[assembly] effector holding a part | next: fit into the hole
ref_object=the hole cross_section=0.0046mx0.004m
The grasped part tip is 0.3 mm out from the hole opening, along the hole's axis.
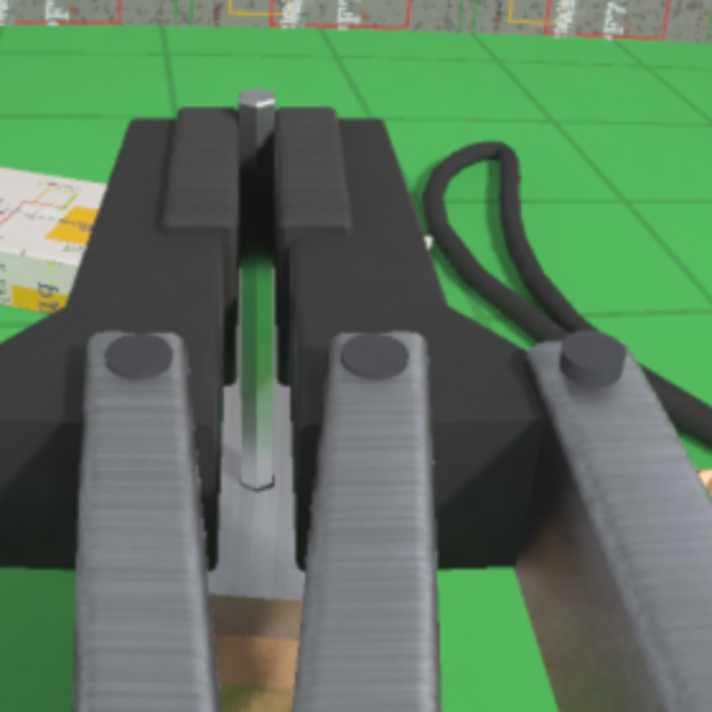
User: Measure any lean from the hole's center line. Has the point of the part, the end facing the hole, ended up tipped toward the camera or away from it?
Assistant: Away from it
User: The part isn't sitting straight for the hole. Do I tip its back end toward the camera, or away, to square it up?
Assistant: Away
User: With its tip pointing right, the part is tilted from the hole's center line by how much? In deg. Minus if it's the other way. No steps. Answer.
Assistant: 3
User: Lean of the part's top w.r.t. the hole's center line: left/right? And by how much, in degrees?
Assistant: Left, 3 degrees
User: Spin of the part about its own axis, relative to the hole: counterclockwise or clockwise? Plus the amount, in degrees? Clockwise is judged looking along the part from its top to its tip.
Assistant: Hard to tell from this view: somewhere between 16 degrees clockwise and 13 degrees counterclockwise. I'd look again from closer, or from another side.
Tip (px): (256, 478)
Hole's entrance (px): (257, 480)
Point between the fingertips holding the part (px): (256, 183)
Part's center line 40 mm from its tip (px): (256, 177)
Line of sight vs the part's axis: 47 degrees
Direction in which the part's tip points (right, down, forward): [0.00, 0.87, 0.50]
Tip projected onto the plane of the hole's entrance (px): (256, 480)
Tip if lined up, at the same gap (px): (257, 478)
